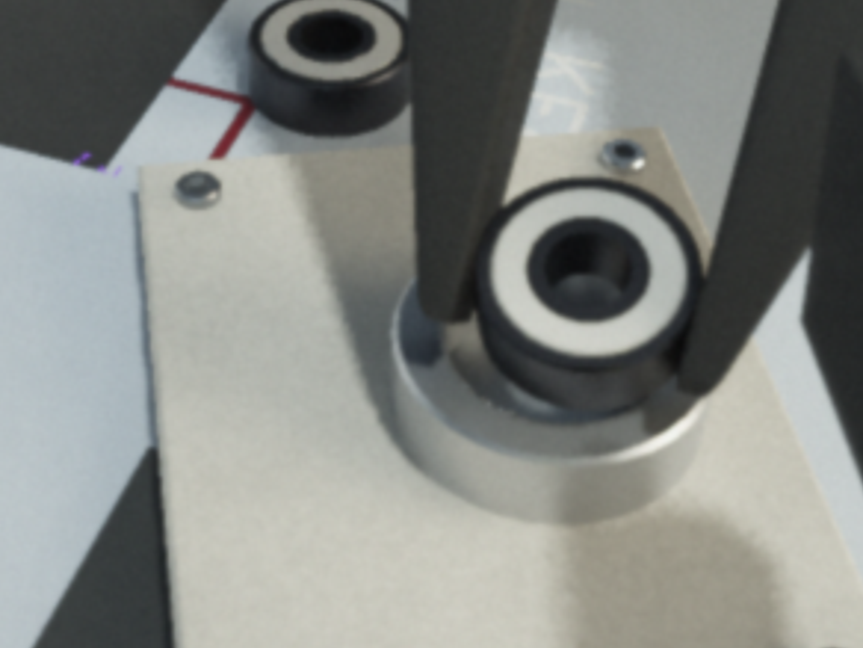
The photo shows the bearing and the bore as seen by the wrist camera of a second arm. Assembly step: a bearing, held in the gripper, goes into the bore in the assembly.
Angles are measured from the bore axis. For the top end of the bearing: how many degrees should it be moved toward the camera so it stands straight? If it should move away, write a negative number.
-16°
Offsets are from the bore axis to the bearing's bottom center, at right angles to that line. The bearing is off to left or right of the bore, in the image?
Right
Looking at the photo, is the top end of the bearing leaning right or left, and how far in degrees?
Left, 3°
